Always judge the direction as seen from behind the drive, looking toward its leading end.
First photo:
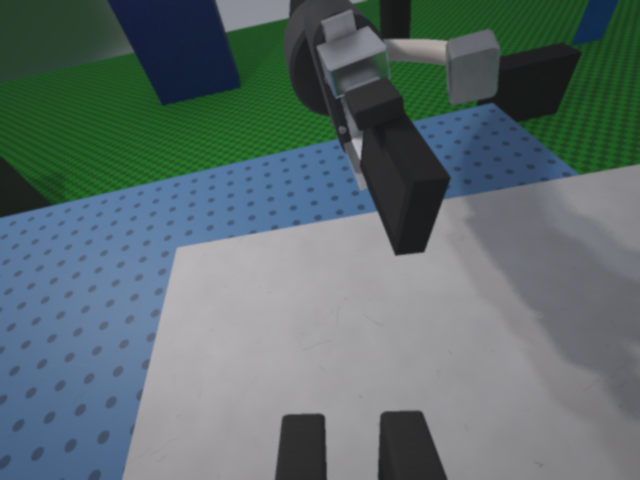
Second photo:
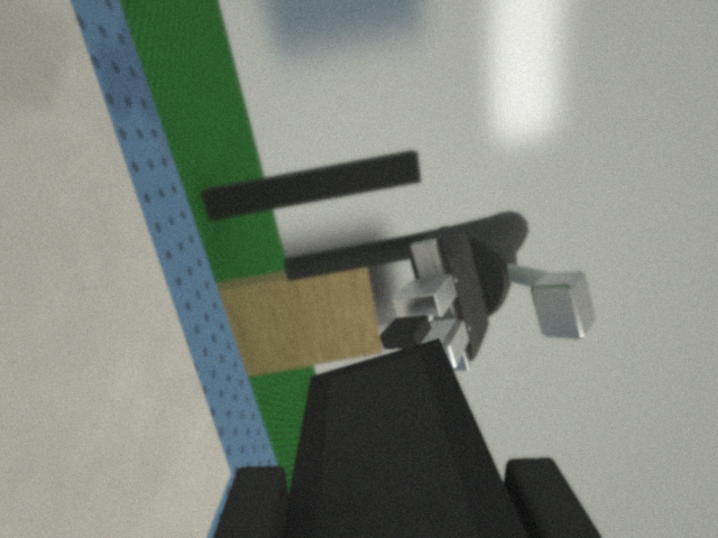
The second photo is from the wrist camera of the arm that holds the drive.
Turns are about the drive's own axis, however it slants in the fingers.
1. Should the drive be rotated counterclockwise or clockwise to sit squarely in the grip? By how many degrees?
17° clockwise
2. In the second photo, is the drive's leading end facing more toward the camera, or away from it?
Away
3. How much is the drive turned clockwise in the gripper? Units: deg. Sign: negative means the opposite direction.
-17
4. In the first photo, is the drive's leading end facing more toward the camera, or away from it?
Toward
